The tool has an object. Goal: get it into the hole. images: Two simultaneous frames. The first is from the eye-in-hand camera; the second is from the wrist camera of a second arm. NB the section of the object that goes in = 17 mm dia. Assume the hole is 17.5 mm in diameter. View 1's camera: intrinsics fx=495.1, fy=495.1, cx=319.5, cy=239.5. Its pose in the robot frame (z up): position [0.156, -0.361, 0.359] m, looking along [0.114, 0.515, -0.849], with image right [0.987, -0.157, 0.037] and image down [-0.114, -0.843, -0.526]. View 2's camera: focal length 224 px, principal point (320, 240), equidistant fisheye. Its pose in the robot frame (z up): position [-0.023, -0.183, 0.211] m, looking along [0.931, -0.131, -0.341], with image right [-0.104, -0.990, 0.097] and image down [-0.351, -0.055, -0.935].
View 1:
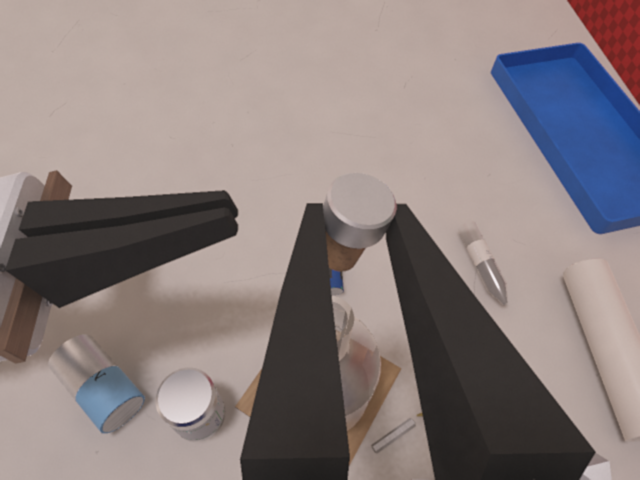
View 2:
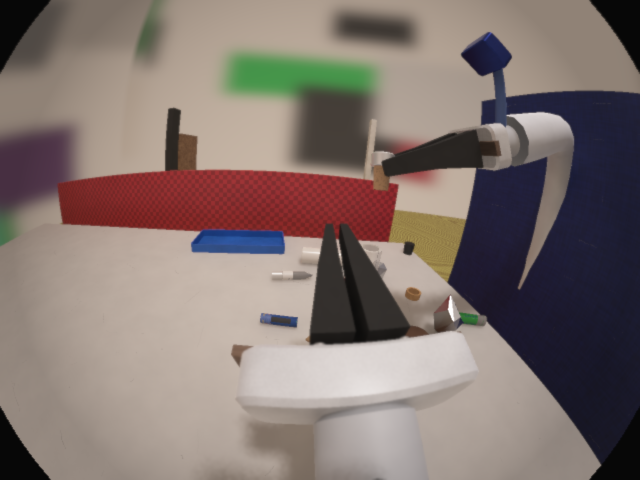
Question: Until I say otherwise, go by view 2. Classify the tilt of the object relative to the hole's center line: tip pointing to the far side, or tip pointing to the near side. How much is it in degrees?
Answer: Near side, 8°
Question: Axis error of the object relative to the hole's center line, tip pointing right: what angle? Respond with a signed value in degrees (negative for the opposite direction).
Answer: 4
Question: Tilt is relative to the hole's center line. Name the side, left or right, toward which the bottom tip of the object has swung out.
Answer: right
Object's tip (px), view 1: (339, 255)
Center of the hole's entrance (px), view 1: (330, 317)
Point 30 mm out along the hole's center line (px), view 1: (333, 291)
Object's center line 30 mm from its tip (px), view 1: (358, 209)
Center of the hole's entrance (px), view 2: (371, 248)
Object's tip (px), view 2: (380, 189)
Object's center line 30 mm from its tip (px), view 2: (382, 160)
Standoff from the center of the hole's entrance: 62 mm
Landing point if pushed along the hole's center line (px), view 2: (371, 248)
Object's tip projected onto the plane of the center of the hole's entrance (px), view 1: (330, 317)
